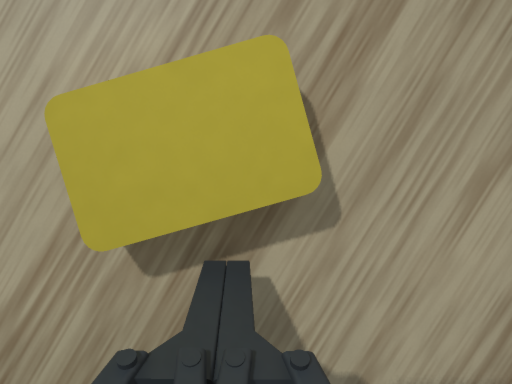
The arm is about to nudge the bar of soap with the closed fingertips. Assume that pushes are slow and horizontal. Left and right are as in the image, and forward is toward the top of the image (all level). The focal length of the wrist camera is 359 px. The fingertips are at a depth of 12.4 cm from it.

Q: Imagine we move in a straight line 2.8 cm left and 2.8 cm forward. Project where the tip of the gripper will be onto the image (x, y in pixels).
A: (146, 196)

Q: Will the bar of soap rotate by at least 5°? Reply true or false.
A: true
